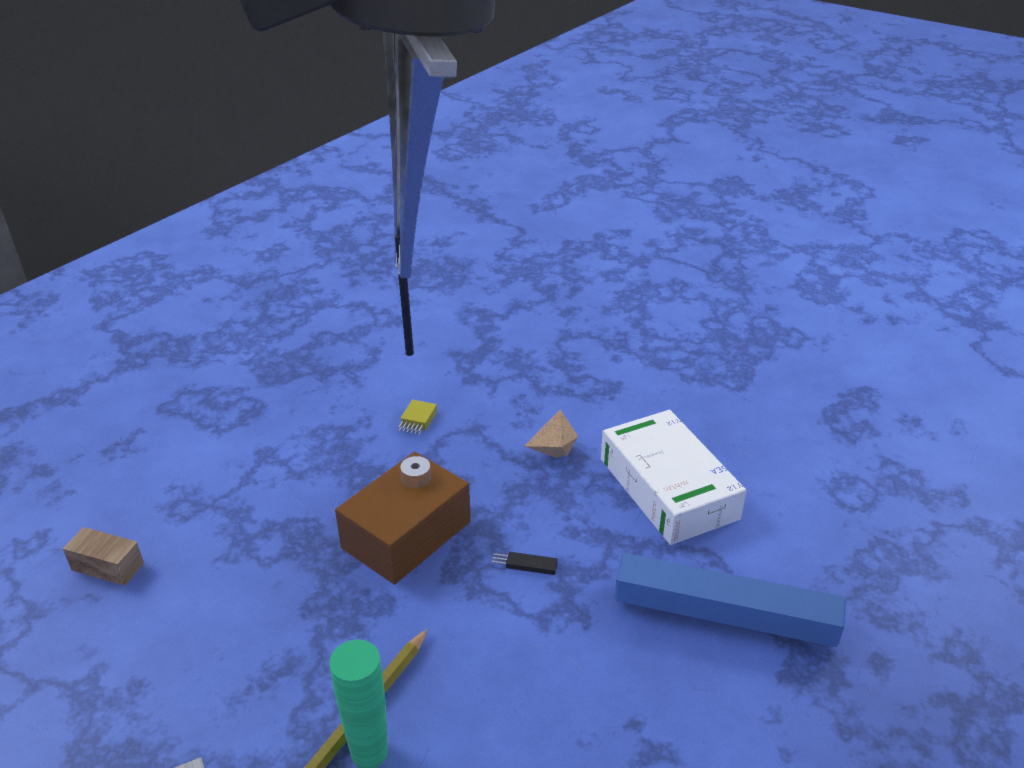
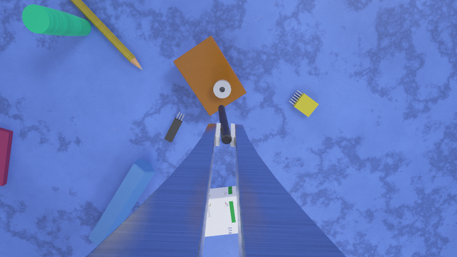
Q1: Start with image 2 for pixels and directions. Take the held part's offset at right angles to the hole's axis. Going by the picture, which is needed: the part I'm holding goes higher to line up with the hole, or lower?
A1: higher

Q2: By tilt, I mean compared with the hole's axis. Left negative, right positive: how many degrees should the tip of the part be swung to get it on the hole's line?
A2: 3.3°
